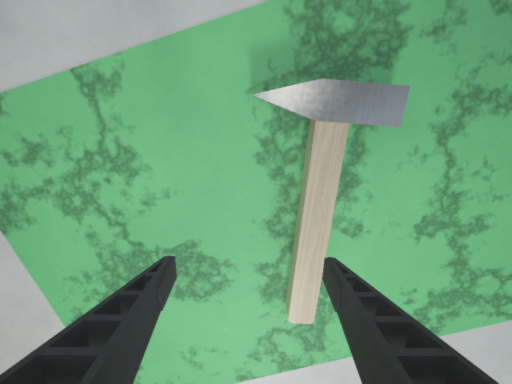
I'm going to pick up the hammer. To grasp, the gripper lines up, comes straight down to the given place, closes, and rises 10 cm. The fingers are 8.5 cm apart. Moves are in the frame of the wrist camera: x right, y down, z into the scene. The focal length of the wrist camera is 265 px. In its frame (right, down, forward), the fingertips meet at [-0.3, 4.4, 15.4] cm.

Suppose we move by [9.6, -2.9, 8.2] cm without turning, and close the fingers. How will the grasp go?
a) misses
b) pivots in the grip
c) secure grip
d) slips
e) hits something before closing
e
